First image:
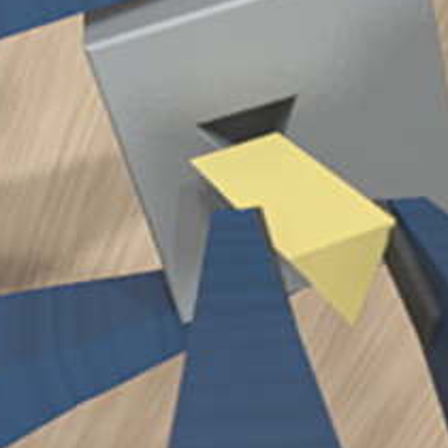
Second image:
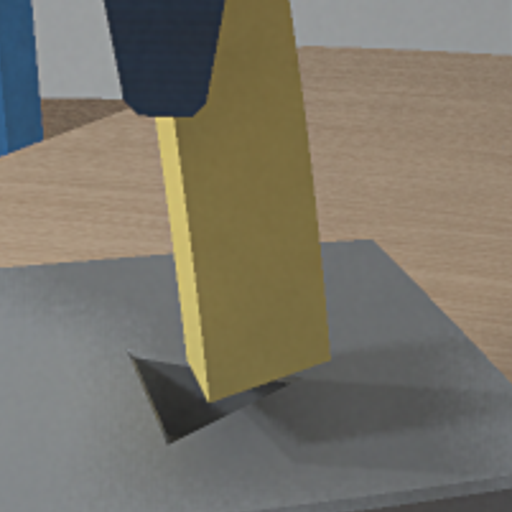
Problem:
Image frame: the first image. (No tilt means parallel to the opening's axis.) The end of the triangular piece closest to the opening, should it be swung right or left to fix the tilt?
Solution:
It should be swung right.
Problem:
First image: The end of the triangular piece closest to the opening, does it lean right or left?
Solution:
It leans left.
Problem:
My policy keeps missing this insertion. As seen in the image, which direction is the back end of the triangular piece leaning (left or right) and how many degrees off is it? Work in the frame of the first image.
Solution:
Right, 15 degrees
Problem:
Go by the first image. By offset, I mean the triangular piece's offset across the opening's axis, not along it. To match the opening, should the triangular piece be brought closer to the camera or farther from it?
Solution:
Closer
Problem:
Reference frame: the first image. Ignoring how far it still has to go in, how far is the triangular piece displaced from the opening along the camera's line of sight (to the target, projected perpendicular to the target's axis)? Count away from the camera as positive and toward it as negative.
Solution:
+2.3 mm
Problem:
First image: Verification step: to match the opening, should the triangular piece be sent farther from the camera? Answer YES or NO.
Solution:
NO
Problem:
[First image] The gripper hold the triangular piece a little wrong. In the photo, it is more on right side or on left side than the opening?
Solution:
Left side
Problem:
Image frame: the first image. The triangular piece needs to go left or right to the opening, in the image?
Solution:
Right
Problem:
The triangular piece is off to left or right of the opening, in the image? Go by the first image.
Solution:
Left
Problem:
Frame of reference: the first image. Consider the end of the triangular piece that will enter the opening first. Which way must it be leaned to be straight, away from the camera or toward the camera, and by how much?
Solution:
Toward the camera, 5°
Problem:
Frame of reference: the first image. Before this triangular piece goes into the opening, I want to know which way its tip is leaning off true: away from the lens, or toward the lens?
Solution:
Away from the lens
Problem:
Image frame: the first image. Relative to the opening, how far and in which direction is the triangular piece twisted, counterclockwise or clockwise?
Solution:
It's twisted 6° clockwise.
